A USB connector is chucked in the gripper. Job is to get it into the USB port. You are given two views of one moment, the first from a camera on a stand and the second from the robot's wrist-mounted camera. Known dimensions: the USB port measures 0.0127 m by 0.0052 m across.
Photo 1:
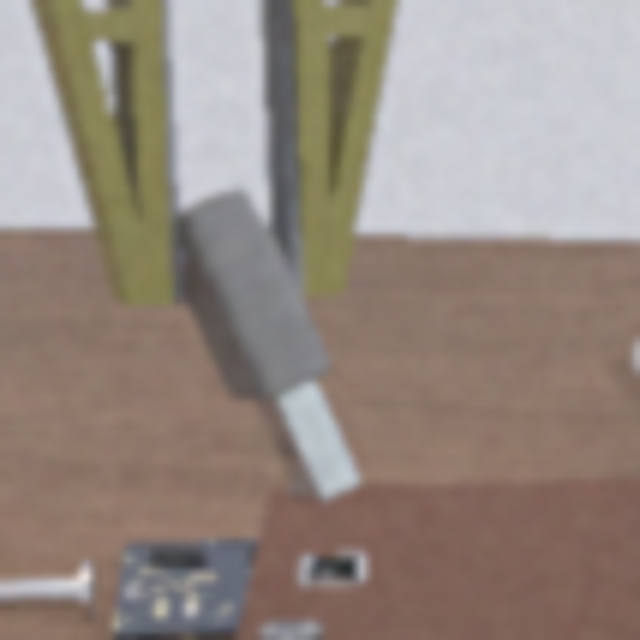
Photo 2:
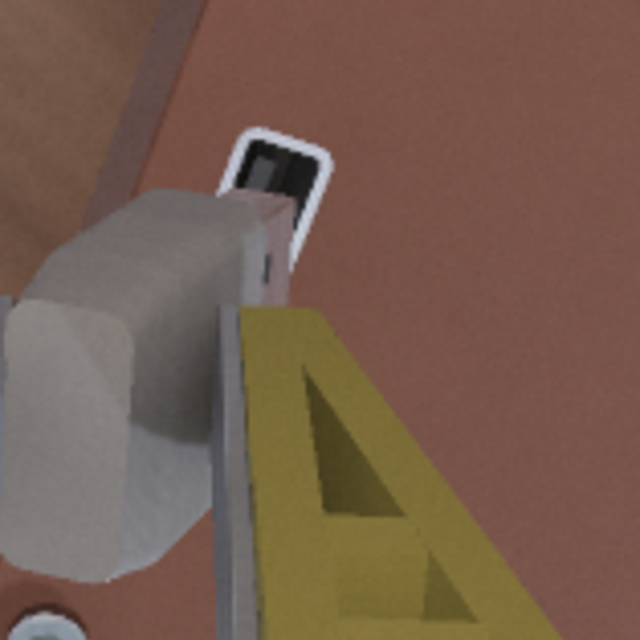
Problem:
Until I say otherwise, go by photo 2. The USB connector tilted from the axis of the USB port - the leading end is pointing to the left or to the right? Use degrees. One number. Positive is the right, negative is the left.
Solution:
19.4
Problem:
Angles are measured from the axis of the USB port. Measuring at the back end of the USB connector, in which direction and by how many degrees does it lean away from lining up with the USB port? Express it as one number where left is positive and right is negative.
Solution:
+19.4°
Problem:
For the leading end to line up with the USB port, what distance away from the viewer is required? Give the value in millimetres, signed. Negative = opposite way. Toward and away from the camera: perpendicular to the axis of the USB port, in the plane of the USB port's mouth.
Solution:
0.1
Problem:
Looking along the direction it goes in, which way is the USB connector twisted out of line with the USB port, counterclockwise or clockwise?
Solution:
It's twisted 16.6° counterclockwise out of line.
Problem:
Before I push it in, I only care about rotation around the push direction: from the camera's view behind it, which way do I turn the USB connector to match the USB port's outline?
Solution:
Clockwise
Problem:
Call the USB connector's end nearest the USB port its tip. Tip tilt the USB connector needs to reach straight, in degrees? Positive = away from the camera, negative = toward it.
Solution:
-10.0°
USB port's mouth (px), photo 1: (333, 568)
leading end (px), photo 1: (328, 490)
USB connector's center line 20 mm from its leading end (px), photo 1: (249, 315)
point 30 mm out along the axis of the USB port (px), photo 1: (322, 285)
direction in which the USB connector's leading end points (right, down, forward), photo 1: [0.38, 0.90, 0.21]
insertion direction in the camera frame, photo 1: [0.01, 0.98, 0.20]
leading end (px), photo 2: (256, 281)
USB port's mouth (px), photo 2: (255, 230)
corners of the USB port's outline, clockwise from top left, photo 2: (251, 135), (323, 159), (258, 323), (187, 300)
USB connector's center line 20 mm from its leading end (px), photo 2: (146, 372)
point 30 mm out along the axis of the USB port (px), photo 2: (272, 440)
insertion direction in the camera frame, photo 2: [0.00, -0.34, 0.94]
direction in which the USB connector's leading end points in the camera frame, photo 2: [0.34, -0.20, 0.92]
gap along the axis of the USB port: 8.5 mm
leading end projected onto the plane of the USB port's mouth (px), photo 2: (252, 229)
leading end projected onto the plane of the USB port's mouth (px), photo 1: (331, 568)
